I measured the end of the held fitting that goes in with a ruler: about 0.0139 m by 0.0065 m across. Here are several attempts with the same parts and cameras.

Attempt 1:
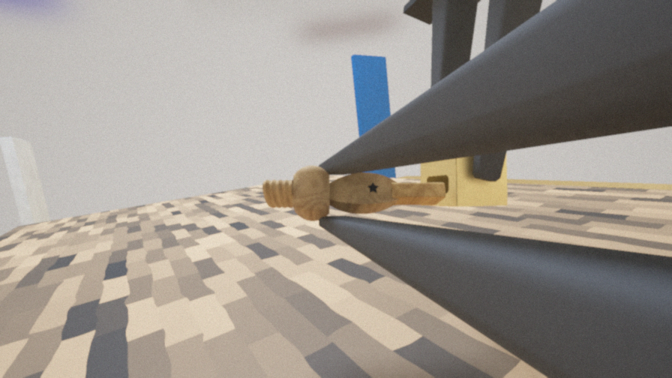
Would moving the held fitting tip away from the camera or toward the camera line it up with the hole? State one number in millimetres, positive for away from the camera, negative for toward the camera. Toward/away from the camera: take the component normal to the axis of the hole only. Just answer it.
12

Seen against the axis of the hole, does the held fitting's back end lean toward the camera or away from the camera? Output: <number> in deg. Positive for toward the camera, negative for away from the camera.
-19
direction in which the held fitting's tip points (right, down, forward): [1.00, 0.00, 0.05]
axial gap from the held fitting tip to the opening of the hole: 8 mm

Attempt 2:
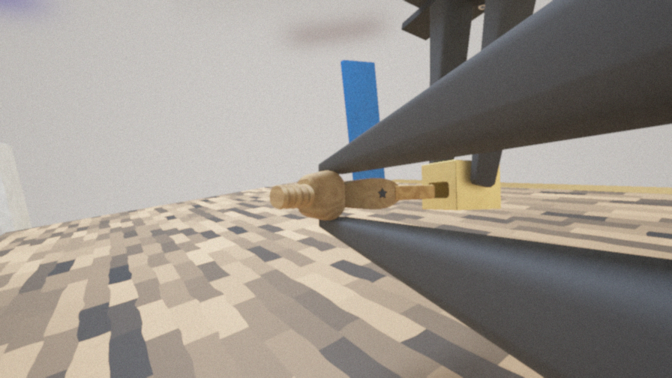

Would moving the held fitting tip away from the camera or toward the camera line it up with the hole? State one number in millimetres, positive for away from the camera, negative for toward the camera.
6

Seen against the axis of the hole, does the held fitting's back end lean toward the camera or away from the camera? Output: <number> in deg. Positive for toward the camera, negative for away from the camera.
1
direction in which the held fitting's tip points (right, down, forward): [0.91, -0.03, 0.42]
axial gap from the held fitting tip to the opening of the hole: 13 mm

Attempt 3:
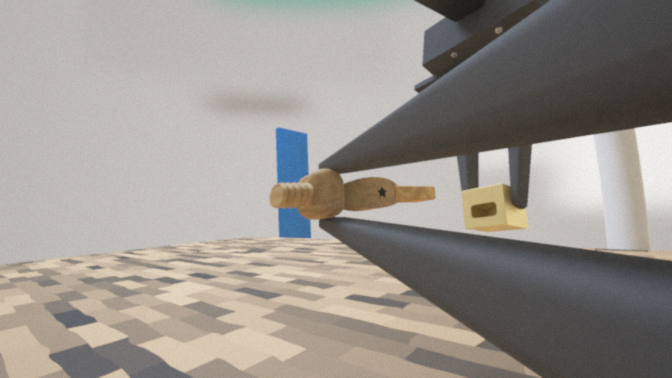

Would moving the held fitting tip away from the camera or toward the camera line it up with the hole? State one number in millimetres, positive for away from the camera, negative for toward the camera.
2

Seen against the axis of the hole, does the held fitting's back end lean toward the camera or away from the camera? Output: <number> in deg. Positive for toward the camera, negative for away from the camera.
-13
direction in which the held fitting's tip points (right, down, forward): [0.91, 0.00, 0.41]
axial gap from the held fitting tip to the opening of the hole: 61 mm

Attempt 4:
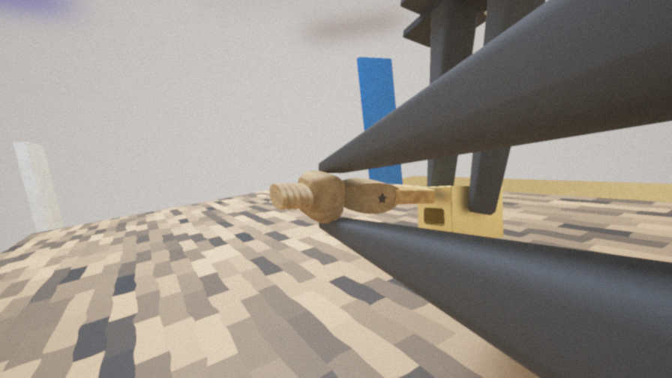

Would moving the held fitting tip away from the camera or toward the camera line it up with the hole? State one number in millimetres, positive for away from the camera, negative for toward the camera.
-1

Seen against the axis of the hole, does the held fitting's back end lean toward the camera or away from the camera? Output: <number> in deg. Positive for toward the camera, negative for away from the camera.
3
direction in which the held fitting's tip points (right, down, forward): [0.91, 0.00, 0.41]
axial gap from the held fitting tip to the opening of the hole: 3 mm

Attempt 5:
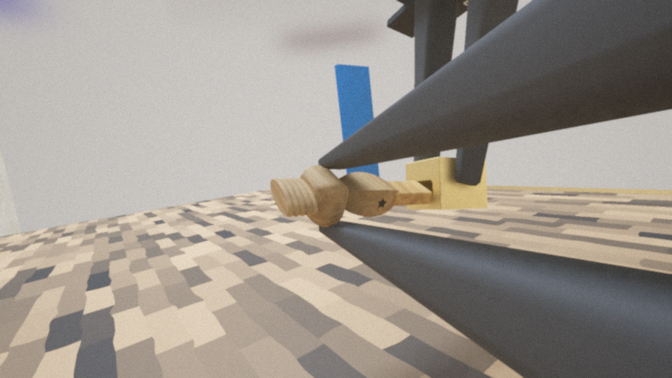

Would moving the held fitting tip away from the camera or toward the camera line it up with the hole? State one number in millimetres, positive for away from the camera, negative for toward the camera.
1

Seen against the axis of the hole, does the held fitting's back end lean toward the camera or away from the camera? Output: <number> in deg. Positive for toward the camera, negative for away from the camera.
4
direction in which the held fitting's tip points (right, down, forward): [0.88, -0.02, 0.48]
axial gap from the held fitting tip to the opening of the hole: 1 mm

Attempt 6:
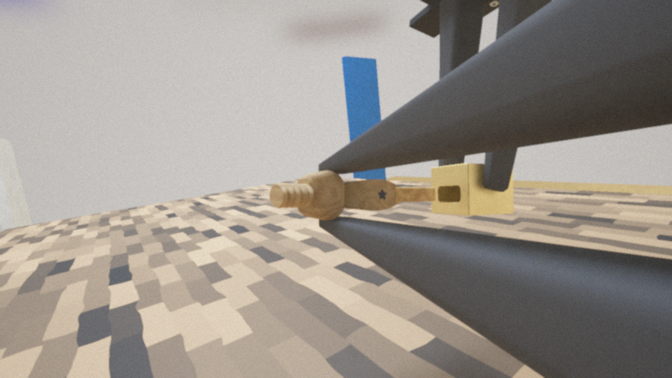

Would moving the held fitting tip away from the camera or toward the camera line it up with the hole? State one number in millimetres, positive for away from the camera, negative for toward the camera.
0

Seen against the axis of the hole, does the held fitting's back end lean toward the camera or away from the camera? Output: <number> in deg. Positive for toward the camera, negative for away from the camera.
0
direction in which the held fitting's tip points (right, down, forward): [0.91, 0.00, 0.41]
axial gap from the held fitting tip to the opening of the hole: 14 mm

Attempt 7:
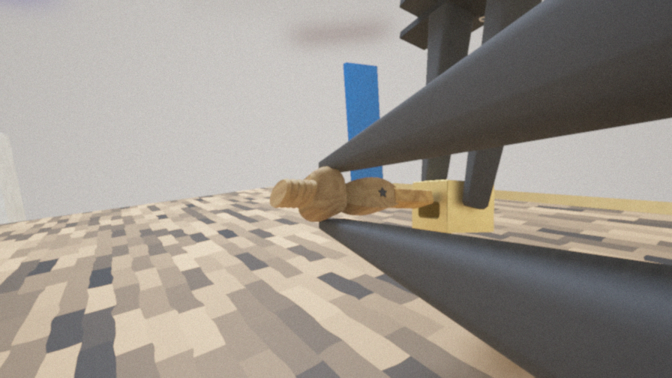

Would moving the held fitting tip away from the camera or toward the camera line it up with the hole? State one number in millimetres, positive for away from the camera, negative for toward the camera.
0

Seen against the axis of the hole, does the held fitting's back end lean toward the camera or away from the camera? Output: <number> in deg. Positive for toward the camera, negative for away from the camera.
3
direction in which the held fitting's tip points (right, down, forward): [0.89, 0.05, 0.45]
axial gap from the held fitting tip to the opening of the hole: 3 mm

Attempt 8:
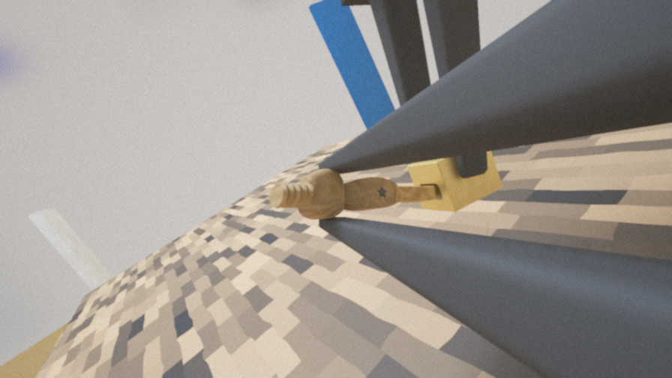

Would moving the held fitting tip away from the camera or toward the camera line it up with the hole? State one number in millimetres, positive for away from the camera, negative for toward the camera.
0

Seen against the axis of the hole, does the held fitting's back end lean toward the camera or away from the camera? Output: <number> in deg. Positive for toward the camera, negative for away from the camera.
12
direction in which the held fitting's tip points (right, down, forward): [0.91, 0.00, 0.41]
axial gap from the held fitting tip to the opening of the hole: 3 mm
